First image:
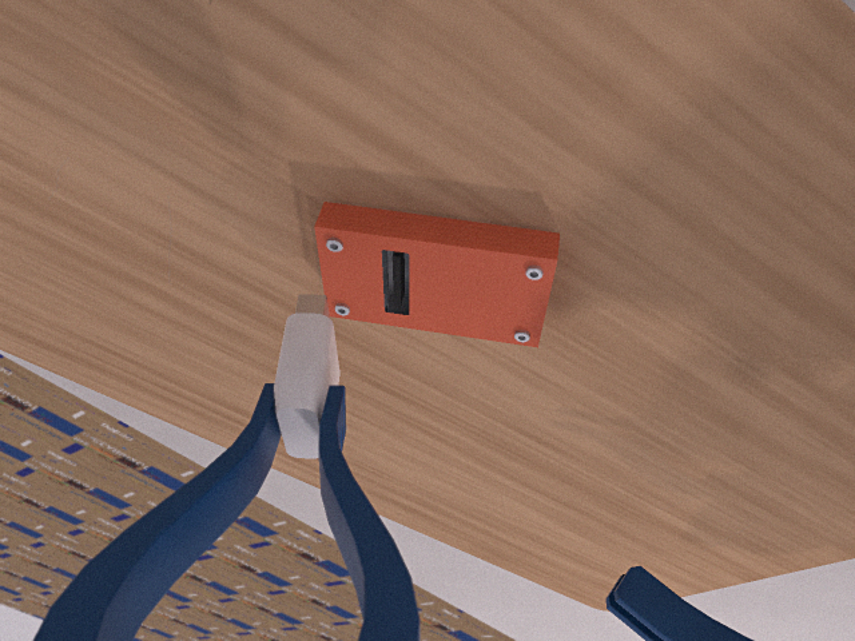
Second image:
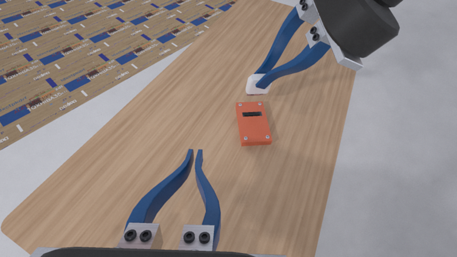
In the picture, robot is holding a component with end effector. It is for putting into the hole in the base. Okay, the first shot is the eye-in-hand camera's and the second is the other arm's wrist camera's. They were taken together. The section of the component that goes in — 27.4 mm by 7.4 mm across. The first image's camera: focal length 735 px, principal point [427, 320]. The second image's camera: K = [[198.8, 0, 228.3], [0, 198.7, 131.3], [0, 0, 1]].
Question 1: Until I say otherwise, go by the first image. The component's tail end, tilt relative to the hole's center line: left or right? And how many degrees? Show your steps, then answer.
Leading end at [317, 326]
30 mm back along its center line: [303, 421]
If it were straight, that would be at [285, 420]
The difference has a component of 17.4 px right
At about 4.06 px/mm, that's 17.4 / 4.06 = 4.3 mm
Its tail end leans asin(4.3 / 30) = 8° that way, so its leading end points left
Answer: 8° right
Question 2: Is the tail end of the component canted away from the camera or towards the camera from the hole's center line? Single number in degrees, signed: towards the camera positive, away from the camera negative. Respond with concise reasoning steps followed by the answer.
If it were straight, the component would be seen about 55° from end-on
It's seen about 52° from end-on
Its tail end leans 55 - 52 = 3° towards the camera, so its leading end points away from the camera
Answer: 3
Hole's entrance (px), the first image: [396, 284]
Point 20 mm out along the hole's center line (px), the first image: [381, 337]
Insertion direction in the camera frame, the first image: [0.18, -0.77, 0.61]
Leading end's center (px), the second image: [255, 93]
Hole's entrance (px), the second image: [252, 114]
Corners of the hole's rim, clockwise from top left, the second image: [242, 112], [261, 111], [262, 115], [242, 116]
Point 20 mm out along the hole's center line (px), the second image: [254, 104]
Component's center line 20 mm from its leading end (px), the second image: [258, 84]
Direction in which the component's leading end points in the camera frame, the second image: [-0.07, 0.41, 0.91]
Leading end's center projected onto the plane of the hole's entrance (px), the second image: [253, 104]
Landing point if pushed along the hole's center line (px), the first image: [338, 266]
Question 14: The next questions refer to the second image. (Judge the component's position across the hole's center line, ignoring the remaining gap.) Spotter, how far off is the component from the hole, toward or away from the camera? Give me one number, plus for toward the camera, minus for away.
-17.6 mm
